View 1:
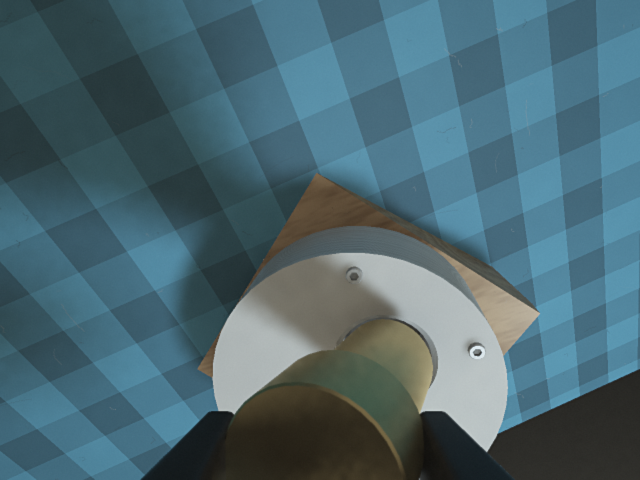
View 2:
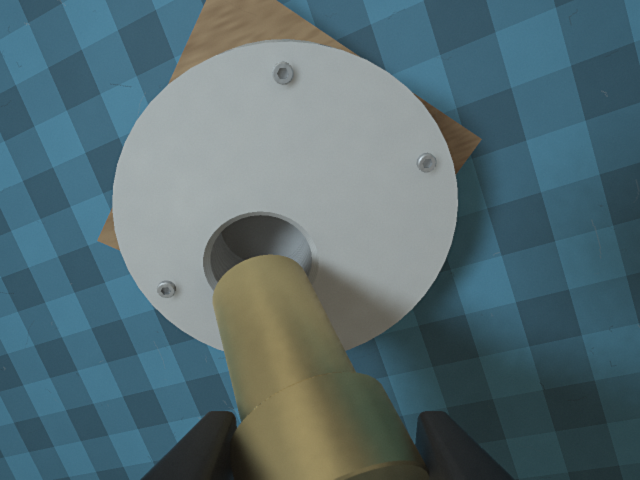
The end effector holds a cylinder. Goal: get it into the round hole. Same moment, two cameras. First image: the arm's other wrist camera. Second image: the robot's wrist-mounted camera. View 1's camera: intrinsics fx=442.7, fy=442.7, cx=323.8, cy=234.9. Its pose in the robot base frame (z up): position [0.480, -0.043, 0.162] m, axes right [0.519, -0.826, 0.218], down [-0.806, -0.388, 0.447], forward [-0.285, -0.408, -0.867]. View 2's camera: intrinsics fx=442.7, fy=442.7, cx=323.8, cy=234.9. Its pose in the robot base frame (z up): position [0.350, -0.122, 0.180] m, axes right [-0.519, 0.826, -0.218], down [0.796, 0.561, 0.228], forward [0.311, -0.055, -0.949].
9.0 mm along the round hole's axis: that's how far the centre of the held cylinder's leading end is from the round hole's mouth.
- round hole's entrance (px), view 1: (384, 362)
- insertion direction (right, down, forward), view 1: [0.10, -0.27, 0.96]
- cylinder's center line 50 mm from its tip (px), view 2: (317, 443)
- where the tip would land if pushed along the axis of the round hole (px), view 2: (262, 278)
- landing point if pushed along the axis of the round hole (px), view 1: (385, 349)
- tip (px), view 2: (261, 293)
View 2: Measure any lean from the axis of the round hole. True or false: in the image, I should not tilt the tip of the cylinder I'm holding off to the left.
True
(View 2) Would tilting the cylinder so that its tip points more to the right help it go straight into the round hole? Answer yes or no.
yes
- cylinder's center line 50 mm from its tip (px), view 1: (336, 439)
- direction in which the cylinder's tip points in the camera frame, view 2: [-0.35, -0.57, 0.75]
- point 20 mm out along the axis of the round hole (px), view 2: (259, 299)
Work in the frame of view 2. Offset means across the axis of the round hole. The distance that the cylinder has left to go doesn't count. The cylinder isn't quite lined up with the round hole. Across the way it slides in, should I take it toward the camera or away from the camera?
toward
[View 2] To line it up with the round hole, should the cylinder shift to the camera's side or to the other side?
the camera's side
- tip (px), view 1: (386, 363)
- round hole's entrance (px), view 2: (261, 264)
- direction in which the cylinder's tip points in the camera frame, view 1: [0.35, -0.06, 0.93]
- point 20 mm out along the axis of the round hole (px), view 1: (386, 398)
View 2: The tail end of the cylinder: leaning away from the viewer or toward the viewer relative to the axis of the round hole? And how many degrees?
away, 10.2°
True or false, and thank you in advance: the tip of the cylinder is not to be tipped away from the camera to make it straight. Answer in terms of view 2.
False
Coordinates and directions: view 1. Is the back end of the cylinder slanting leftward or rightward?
It slants leftward.
